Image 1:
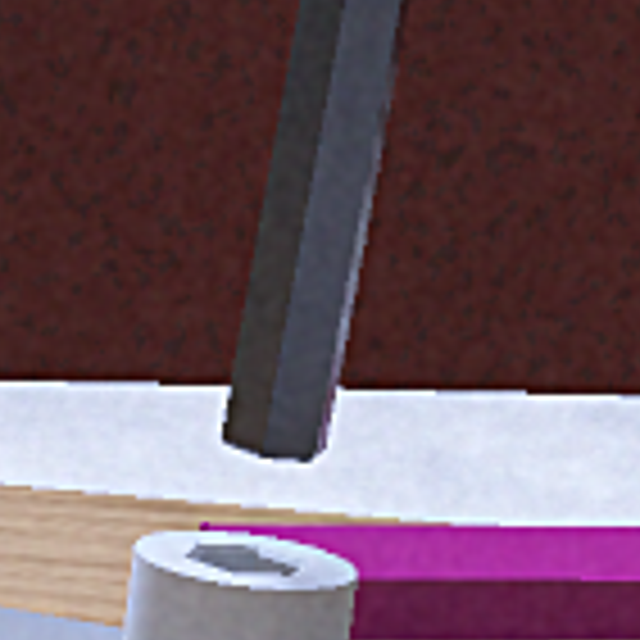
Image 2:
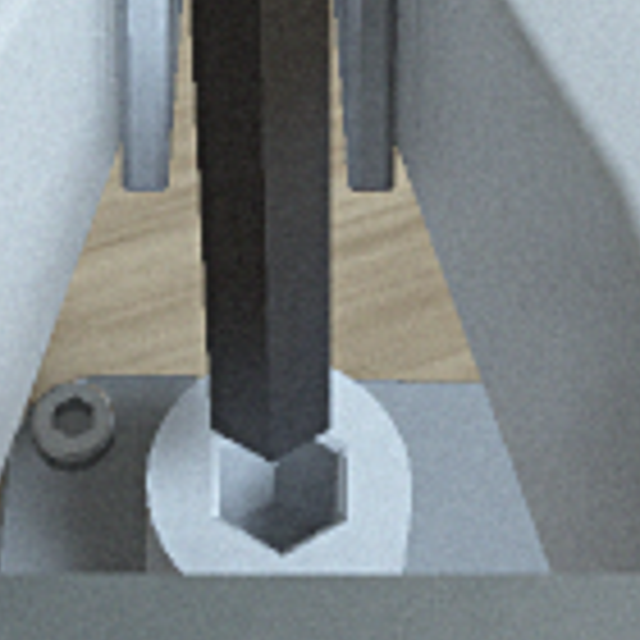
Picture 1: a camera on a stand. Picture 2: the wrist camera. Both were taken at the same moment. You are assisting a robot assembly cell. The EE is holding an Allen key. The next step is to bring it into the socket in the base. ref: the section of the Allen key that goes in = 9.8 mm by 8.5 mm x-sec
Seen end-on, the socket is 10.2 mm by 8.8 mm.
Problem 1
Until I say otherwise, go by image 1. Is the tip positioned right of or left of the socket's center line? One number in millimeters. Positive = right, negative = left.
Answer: 1.1
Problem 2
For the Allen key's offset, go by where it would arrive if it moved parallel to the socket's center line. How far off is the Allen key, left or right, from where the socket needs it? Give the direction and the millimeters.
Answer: 1.1 mm right
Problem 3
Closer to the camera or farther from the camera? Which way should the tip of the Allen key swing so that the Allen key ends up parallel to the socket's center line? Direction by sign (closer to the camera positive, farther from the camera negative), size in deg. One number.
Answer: 1
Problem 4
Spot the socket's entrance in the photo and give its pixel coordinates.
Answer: (245, 559)
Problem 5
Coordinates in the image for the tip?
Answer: (272, 449)
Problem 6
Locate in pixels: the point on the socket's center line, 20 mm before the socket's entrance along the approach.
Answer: (274, 339)
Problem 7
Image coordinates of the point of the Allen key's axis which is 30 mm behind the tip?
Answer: (333, 116)
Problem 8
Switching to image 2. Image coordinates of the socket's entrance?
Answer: (279, 479)
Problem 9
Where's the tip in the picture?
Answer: (271, 401)
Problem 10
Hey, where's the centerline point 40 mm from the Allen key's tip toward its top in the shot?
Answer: (261, 16)
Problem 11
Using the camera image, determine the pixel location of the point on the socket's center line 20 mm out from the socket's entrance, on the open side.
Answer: (291, 316)
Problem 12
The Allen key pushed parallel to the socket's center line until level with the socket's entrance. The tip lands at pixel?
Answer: (265, 481)
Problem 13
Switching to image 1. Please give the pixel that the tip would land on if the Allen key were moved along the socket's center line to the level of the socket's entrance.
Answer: (257, 561)
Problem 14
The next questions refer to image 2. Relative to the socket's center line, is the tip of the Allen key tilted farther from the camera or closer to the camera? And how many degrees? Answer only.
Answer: 0°
